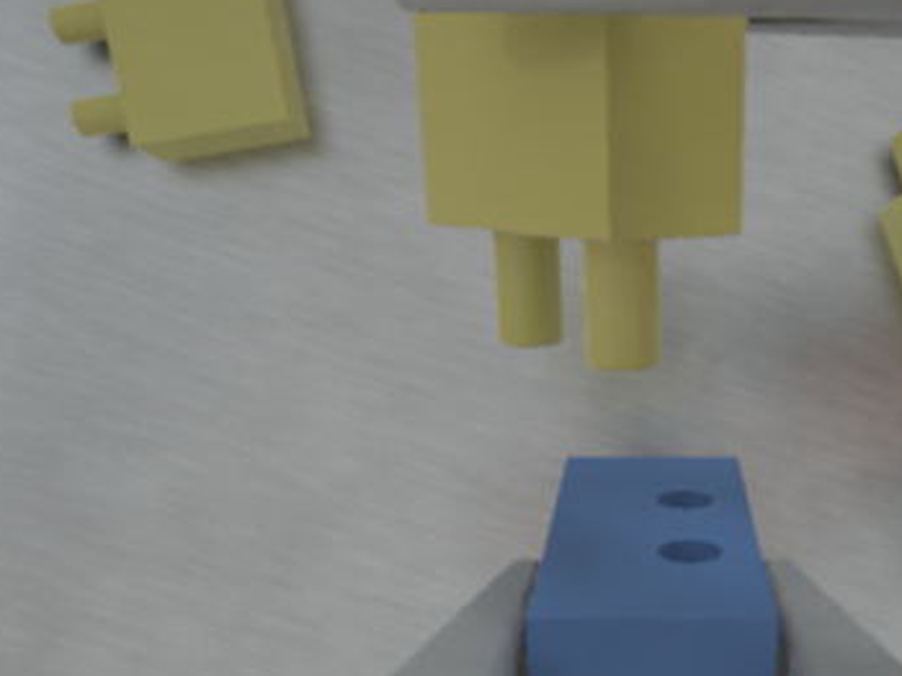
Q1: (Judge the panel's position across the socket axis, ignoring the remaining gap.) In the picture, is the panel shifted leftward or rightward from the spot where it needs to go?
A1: It's shifted leftward.
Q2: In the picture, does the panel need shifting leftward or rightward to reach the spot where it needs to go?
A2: It needs shifting rightward.
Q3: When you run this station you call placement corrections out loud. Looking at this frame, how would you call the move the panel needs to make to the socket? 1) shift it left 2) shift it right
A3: 2
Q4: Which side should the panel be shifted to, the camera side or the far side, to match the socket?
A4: The far side, 11 mm.
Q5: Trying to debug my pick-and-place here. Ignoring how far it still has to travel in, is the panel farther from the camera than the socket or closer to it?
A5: Closer
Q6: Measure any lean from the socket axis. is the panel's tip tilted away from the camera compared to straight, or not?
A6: no
